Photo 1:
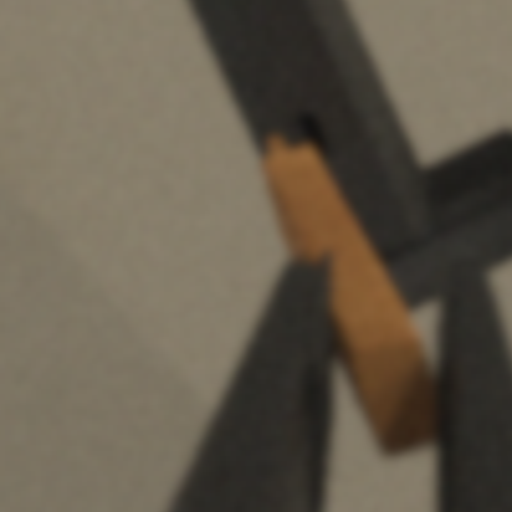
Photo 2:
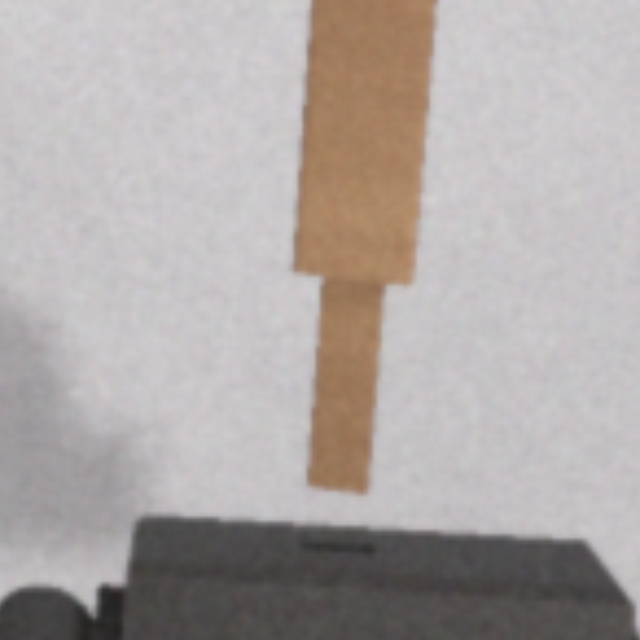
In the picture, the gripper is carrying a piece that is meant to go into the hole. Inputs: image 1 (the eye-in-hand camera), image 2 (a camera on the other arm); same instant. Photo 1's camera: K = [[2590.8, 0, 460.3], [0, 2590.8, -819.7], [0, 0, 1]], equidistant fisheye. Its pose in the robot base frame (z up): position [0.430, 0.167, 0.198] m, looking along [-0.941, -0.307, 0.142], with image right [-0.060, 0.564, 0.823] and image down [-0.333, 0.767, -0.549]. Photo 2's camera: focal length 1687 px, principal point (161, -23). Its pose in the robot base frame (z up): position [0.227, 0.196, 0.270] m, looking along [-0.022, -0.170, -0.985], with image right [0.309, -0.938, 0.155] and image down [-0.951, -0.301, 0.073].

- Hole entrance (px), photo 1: (313, 136)
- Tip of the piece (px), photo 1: (278, 157)
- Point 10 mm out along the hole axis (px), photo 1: (306, 169)
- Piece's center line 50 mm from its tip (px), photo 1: (353, 303)
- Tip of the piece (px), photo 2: (338, 487)
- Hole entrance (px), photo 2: (337, 546)
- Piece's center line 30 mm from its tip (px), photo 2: (372, 25)
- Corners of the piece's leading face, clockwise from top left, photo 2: (308, 478), (369, 487), (368, 496), (306, 487)
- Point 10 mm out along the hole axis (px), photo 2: (344, 383)
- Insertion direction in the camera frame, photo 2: [-0.05, 1.00, -0.04]
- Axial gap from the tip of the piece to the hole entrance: 2.8 mm
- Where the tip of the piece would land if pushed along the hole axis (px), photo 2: (335, 532)
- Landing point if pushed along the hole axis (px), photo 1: (280, 147)
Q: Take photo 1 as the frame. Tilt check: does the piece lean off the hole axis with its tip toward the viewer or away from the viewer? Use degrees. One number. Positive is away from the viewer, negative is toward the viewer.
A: 7.1
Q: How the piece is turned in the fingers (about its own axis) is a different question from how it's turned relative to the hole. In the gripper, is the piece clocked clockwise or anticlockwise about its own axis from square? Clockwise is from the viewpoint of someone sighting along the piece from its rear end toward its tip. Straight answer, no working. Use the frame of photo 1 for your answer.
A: Anticlockwise
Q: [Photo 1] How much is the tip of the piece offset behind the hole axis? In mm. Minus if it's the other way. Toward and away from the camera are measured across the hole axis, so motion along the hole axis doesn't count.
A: 1.7
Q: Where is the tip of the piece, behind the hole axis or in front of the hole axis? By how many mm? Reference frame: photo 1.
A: Behind, 1.7 mm
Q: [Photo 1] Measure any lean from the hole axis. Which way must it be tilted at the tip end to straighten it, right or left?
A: right
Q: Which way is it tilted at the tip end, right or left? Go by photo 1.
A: left
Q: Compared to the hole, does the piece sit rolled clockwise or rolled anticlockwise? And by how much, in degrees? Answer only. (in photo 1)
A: Clockwise, 8.6°
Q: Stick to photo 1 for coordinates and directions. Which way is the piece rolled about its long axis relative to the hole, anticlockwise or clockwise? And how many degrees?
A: Clockwise, 8.6°
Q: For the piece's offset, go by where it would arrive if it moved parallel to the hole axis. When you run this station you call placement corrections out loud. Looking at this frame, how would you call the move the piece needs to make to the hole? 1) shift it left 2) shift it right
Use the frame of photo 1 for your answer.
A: 2
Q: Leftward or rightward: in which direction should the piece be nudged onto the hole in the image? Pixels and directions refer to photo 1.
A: Rightward
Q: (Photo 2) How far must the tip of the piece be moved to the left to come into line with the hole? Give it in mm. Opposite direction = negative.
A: -0.1
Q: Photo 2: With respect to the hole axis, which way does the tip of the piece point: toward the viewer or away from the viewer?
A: Away
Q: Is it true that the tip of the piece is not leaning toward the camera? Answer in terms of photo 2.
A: Yes
